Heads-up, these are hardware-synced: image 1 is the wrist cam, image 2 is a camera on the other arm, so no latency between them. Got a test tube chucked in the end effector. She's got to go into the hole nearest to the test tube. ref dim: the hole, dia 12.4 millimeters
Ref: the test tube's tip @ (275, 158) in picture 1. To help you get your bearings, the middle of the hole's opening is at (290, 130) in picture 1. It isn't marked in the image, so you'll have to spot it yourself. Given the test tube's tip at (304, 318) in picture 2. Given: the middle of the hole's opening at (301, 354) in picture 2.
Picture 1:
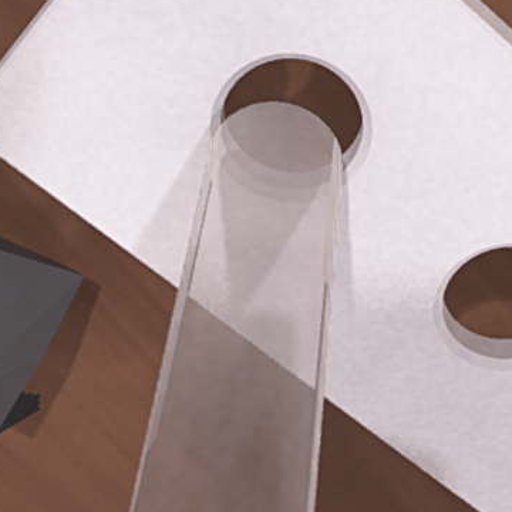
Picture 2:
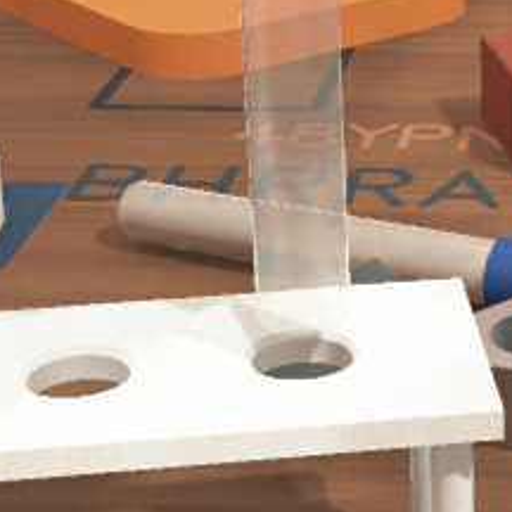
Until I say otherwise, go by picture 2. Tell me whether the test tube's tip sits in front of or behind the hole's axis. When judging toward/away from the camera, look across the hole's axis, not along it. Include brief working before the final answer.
Picture 2: tip at (304, 318), hole at (301, 354)
Picture 1: tip at (275, 158), hole at (290, 130)
Let g be the gap along the axis, d the offset away from picture 2's camera, and s the offset to the right in picture 2
s ≈ 0.5 mm
In picture 2 it looks 4.3 mm out along the axis: 0.9 g + 0.44 d = 4.3
In picture 1 it looks -1.0 mm across the axis (right is positive): -0.59 d - 0.81 s = -1.0
Solving: g = 4.3 mm, d = 1.0 mm
Answer: Behind

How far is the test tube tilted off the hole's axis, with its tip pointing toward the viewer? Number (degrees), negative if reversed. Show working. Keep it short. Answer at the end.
If it were straight, the test tube would be seen about 65° from end-on
It's seen about 66° from end-on
Its tail end leans 66 - 65 = 1° away from the viewer, so its tip points toward the viewer
Answer: 1

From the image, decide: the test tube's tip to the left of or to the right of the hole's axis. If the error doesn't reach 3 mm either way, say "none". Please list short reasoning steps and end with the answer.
Tip at (304, 318), hole at (301, 354)
Gap along the axis ≈ 4.3 mm
Pushed straight in, it lands at (305, 350)
Its miss has a component of 3.8 px to the right
Scale that way ≈ 8.25 px/mm
Offset = 3.8 / 8.25 = 0.5 mm
Answer: none

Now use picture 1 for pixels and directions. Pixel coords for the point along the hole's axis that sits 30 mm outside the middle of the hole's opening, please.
(265, 326)

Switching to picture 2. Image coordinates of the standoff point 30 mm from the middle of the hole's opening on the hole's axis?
(290, 121)

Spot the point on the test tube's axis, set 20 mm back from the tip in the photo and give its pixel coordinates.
(296, 163)

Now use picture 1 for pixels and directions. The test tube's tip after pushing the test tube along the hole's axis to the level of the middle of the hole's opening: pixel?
(279, 134)

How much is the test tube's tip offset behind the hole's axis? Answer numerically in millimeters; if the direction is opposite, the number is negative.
0.5
